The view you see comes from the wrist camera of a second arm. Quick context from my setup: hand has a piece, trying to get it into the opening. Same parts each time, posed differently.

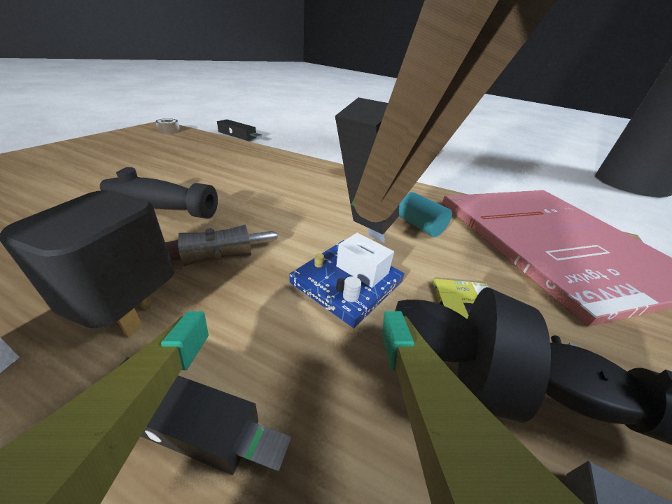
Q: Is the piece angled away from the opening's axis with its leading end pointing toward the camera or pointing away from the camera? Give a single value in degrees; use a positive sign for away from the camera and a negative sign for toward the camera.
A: 18
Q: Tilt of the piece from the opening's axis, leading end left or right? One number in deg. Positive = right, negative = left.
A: 11
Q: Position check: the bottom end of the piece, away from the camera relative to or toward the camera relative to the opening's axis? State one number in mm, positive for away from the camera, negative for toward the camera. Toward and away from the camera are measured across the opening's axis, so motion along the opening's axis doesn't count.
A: -1.8
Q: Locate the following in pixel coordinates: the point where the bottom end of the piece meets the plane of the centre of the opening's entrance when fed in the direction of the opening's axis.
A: (374, 251)
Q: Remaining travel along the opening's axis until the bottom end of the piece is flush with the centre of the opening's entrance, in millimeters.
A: 7.5 mm

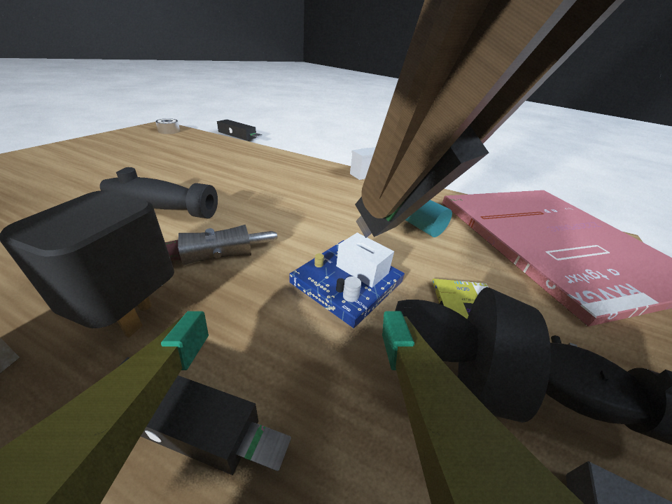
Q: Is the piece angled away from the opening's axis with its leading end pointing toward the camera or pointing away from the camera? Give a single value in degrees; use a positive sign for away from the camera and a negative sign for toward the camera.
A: 28
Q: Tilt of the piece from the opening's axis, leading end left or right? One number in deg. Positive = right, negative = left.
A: -21
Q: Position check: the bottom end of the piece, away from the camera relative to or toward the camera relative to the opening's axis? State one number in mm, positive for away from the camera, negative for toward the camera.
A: -5.6
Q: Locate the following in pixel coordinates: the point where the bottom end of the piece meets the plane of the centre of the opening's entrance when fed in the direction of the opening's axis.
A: (358, 253)
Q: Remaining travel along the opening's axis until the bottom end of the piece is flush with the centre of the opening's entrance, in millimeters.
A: 13.1 mm

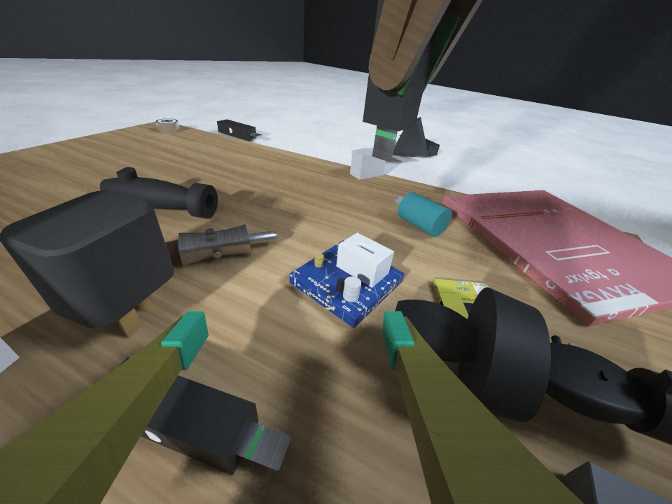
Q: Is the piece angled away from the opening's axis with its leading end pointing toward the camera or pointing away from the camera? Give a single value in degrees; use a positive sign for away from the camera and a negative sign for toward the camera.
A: 0
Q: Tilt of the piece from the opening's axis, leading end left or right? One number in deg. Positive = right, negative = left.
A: 0
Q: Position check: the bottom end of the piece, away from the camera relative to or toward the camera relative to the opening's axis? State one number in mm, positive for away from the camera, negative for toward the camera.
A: 0.0
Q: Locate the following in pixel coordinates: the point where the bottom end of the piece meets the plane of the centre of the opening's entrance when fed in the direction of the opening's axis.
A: (366, 247)
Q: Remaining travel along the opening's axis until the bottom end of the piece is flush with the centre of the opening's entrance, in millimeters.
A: 41.7 mm

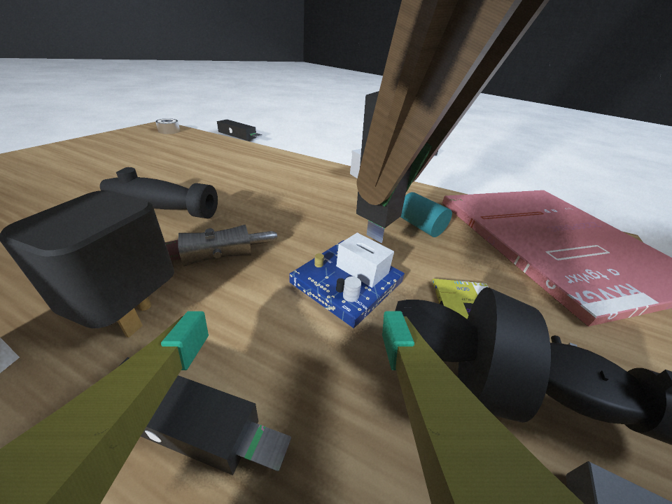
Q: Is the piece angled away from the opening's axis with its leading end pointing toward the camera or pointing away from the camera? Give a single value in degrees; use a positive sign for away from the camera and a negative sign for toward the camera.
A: 6
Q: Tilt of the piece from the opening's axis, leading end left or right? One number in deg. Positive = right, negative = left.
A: 3
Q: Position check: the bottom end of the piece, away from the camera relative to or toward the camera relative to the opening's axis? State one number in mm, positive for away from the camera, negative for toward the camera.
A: -1.5
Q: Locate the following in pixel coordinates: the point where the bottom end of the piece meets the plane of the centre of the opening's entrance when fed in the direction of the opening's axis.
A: (372, 250)
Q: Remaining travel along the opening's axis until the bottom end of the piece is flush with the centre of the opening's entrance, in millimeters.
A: 7.0 mm

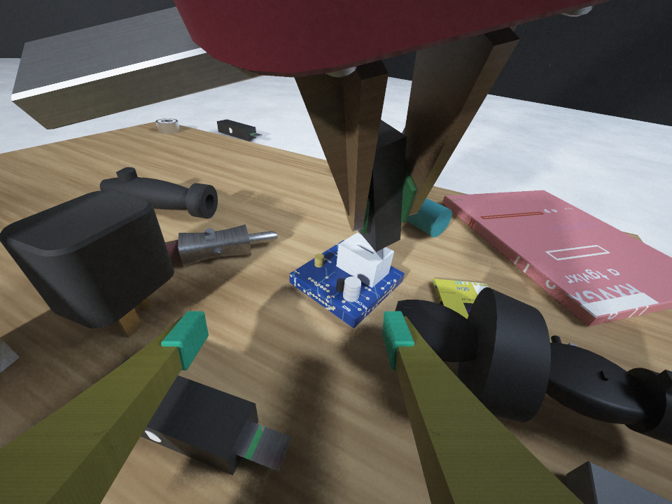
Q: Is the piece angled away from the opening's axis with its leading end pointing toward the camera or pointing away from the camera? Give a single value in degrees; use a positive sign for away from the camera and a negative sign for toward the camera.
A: 16
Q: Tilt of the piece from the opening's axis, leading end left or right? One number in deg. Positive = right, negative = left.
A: 9
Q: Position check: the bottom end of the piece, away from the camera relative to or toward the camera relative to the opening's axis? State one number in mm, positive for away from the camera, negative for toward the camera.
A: -3.7
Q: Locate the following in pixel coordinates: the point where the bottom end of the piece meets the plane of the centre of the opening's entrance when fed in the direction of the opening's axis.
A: (378, 254)
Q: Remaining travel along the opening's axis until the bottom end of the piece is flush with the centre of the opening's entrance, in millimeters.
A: 0.8 mm

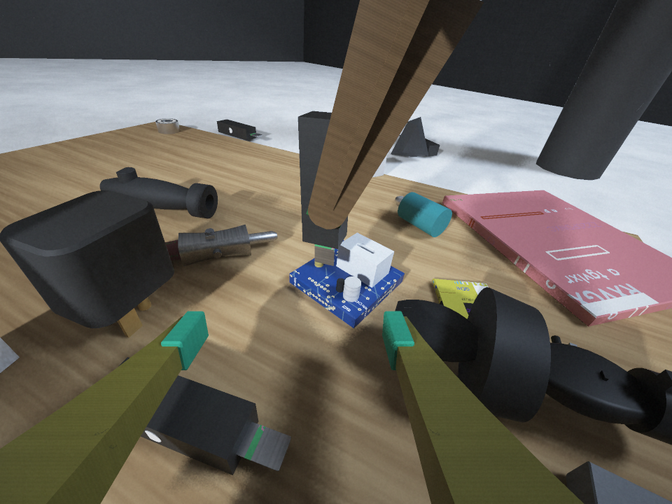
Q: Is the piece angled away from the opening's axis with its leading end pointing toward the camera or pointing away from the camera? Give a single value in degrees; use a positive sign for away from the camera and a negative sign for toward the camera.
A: -2
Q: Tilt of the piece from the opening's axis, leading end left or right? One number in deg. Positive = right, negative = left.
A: 3
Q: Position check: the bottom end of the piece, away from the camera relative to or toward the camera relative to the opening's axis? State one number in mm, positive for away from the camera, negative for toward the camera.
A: -15.6
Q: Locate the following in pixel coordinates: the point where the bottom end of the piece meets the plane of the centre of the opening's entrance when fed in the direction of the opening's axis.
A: (324, 263)
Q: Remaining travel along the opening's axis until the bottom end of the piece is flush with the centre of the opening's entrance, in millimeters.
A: 0.4 mm

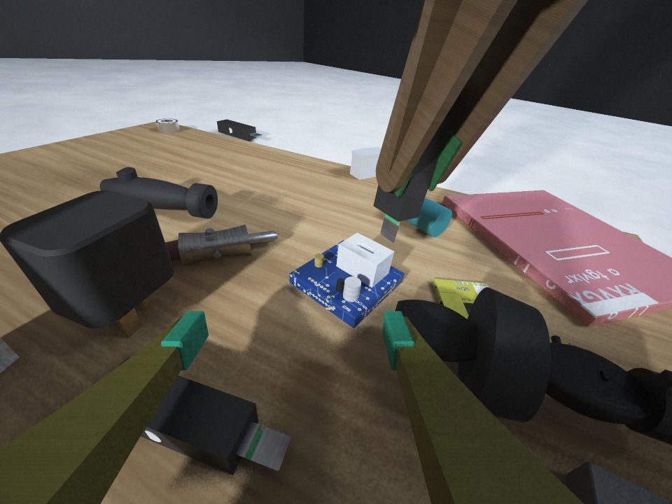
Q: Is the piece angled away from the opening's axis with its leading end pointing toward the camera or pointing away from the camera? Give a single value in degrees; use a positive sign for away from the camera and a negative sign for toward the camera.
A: -5
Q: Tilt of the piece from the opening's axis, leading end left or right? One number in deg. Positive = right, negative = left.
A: -3
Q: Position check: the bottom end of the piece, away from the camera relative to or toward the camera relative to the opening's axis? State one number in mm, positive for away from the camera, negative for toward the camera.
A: -4.0
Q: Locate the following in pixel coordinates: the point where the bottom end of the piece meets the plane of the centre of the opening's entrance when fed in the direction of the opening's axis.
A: (383, 256)
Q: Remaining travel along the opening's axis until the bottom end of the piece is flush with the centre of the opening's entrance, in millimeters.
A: 10.1 mm

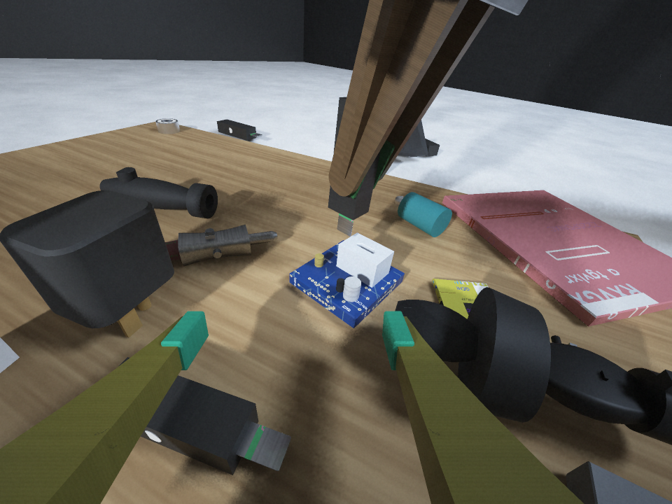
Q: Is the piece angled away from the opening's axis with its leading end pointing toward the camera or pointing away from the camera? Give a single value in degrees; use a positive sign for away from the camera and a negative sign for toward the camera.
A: 0
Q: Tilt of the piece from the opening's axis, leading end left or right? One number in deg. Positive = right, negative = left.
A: -1
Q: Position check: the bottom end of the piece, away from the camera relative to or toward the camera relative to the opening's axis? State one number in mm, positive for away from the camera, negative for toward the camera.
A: 6.6
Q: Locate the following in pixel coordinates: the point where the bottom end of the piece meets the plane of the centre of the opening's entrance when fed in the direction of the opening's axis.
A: (344, 236)
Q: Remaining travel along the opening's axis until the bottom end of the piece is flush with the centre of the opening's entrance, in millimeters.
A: 2.4 mm
